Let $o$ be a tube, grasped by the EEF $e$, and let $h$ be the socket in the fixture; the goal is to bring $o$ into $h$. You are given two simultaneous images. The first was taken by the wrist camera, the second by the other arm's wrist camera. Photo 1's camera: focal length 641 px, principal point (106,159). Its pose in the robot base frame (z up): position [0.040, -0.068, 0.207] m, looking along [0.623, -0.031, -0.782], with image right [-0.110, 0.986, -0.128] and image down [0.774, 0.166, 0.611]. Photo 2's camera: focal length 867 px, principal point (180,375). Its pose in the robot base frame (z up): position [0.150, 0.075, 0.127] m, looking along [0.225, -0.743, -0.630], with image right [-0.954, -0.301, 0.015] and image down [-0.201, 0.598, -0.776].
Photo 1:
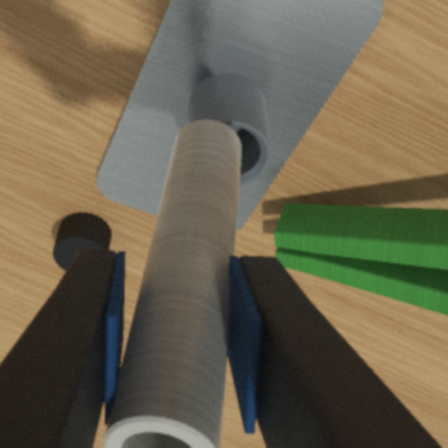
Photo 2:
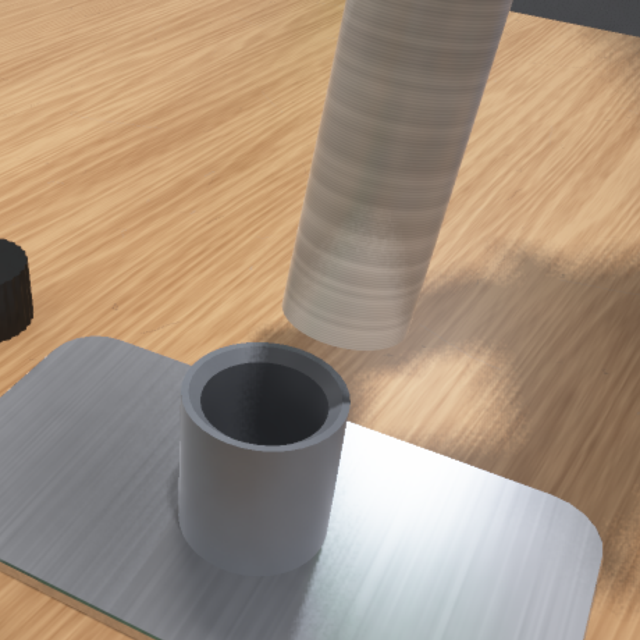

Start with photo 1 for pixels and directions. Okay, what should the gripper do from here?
Swing the tube's tail end 4° right and 5° away from the camera, pivoting on its leading end. Move the tube 6.5 mm right and 12.0 mm away from the camera. Then slide it straight in.
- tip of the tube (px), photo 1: (207,149)
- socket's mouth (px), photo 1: (228,155)
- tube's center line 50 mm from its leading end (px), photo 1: (191,254)
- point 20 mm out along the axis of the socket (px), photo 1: (229,194)
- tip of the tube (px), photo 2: (344,314)
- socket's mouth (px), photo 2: (265,392)
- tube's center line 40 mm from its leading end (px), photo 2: (410,65)
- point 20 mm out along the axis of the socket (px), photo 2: (275,292)
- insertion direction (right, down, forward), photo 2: [-0.01, 0.78, 0.63]
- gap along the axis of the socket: 12.1 mm
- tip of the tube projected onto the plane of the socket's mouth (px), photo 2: (335,372)
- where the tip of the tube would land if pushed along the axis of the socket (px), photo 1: (207,126)
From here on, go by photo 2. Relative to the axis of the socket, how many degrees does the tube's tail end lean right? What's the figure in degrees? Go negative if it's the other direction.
+5
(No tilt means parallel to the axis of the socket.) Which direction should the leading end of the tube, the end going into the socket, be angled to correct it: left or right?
right
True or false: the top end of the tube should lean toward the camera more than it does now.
True
